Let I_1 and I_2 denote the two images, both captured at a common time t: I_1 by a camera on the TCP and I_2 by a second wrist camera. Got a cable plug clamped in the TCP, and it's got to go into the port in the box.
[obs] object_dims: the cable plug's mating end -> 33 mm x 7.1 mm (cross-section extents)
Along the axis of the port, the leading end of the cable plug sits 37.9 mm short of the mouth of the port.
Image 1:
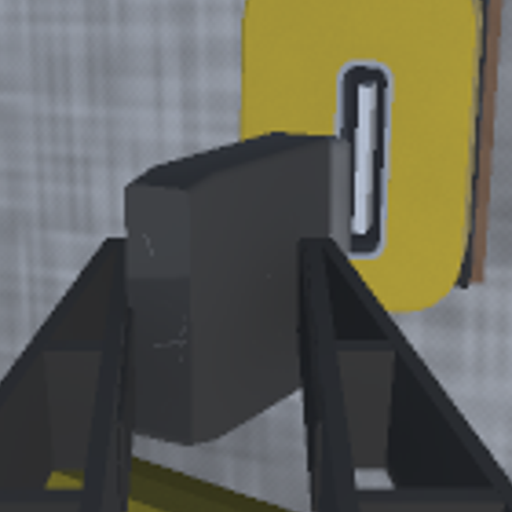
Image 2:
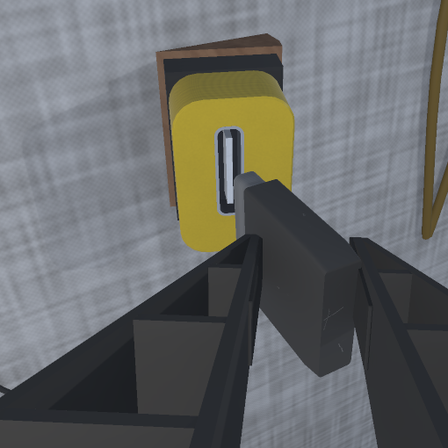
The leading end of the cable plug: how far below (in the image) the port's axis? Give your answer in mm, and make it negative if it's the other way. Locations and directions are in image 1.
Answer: 6.3
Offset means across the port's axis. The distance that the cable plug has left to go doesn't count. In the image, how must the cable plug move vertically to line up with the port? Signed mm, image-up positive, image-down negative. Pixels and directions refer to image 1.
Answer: +6.3 mm
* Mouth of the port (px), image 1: (361, 161)
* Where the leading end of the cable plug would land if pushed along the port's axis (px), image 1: (361, 196)
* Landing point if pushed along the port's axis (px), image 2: (229, 157)
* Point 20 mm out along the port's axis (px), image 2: (238, 205)
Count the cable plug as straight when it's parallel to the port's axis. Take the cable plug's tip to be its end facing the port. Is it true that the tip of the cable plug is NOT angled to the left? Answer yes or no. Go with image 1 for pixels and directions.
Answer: yes
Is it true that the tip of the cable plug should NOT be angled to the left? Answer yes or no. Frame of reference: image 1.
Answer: no
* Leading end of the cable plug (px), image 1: (328, 241)
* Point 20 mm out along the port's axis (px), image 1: (345, 181)
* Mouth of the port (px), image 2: (229, 173)
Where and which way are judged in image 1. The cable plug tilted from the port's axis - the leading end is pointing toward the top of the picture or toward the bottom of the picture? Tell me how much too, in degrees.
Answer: 1° up
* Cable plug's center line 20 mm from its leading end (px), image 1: (263, 270)
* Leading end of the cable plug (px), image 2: (246, 221)
